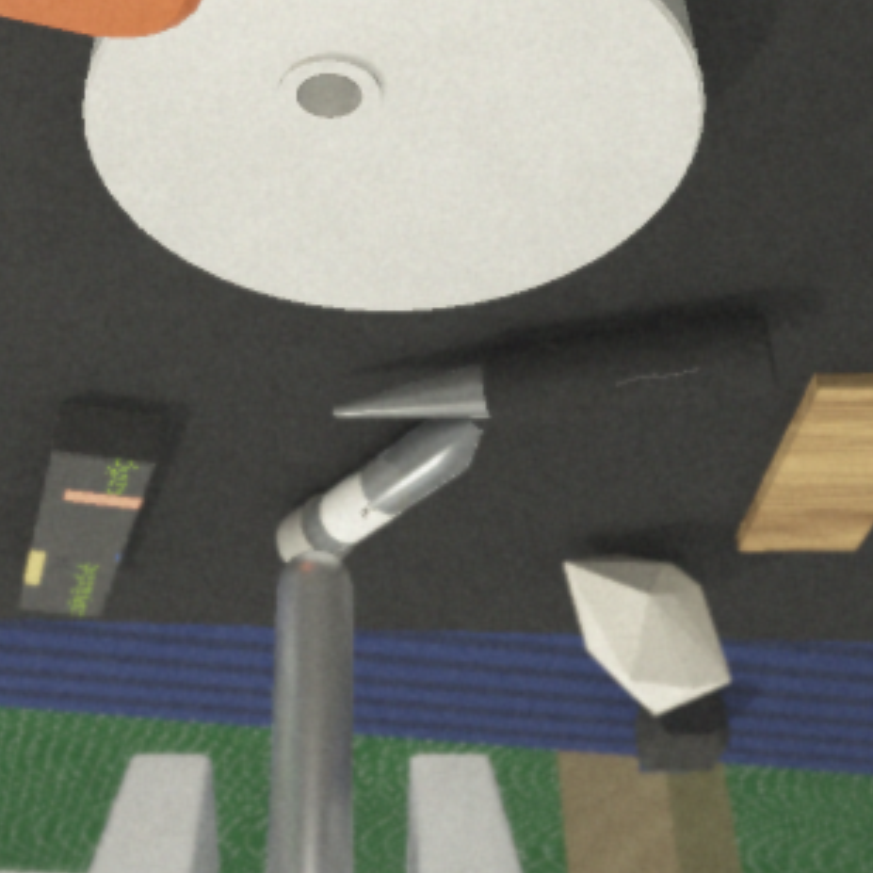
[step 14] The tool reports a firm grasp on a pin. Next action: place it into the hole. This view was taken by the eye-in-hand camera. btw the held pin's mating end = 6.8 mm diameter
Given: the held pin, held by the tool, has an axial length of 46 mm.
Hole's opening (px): (329, 96)
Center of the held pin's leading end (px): (315, 552)
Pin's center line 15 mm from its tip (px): (312, 727)
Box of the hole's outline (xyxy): [295, 73, 362, 118]
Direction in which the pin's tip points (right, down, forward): [0.00, -0.77, 0.64]
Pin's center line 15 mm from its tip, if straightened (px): (311, 728)
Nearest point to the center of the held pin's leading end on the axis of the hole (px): (317, 564)
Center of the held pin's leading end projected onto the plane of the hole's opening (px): (328, 81)
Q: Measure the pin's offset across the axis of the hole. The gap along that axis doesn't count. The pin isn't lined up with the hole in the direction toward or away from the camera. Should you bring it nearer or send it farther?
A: Farther
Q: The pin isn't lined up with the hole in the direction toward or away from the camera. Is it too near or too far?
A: Too near
